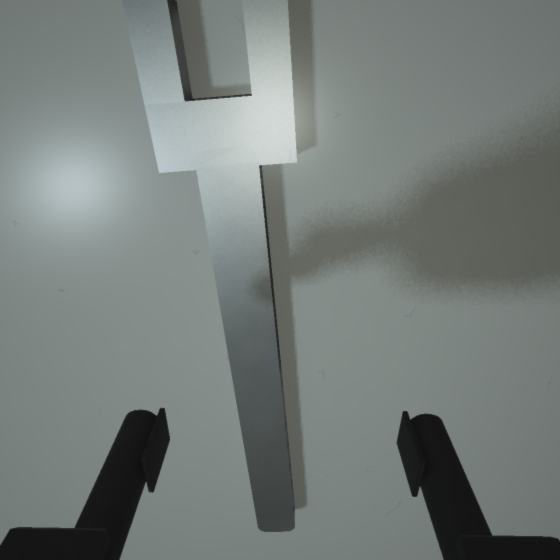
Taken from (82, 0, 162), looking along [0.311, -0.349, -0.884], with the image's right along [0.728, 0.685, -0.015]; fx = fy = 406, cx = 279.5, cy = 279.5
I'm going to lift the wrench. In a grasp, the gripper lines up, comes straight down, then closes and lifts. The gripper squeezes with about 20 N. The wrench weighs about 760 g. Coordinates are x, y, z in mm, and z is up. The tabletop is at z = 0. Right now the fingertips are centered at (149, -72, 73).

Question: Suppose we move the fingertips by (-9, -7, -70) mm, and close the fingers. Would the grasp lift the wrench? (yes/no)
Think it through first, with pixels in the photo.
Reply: Open fingertips: (181, 302) and (336, 303)
Their height above the table: 3 mm
Way in: clear.
The fingers overlap it by 11 mm from their tips.
Width at the pads: 23 mm
Once gripped, the pads press on it head-on.
Weight: about 760 g
Center of mass: (250, 322), 9 mm horizontally from the middle of where it's gripped
The pads can hold that.
Answer: yes
